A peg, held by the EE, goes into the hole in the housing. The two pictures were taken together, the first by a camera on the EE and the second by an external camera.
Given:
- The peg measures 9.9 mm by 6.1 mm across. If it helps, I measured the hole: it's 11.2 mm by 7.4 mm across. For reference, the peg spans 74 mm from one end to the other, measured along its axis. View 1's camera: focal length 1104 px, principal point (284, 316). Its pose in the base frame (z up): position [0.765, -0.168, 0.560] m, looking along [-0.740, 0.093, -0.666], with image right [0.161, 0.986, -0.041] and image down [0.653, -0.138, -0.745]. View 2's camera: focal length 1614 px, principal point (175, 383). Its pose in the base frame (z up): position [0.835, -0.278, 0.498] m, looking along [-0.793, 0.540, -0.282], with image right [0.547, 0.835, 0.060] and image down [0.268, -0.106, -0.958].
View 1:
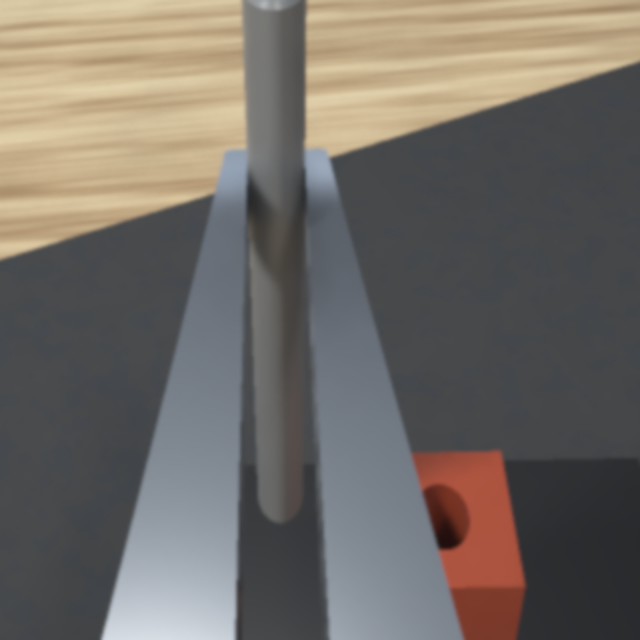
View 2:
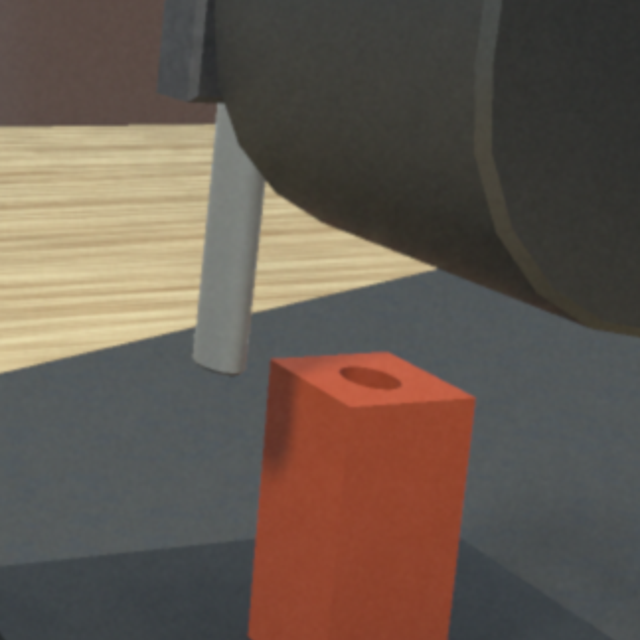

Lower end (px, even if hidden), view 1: (280, 496)
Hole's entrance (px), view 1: (442, 516)
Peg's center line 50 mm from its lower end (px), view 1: (276, 197)
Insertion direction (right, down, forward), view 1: [0.04, 0.74, 0.67]
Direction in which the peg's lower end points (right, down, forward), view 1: [0.01, 0.75, 0.67]
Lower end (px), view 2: (218, 366)
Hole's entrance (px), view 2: (370, 377)
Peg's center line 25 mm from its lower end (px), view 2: (238, 177)
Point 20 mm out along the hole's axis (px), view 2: (384, 233)
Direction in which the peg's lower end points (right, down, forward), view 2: [-0.09, 0.96, 0.27]
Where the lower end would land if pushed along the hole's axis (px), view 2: (217, 382)
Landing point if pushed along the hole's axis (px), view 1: (281, 506)
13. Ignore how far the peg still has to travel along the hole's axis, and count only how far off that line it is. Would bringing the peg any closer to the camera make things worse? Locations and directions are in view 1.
No
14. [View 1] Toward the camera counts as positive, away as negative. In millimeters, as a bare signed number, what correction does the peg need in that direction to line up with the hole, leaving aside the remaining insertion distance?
1.1
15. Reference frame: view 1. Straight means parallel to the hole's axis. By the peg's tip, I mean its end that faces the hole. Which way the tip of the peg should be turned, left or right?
It should be turned to the right.
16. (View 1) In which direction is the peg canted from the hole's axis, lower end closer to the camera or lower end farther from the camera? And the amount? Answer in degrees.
0 deg
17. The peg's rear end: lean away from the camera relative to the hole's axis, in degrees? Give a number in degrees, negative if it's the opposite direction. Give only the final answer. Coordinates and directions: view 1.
0
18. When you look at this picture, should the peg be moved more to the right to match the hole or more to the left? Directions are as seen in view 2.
right
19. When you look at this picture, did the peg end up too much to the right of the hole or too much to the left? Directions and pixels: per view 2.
left
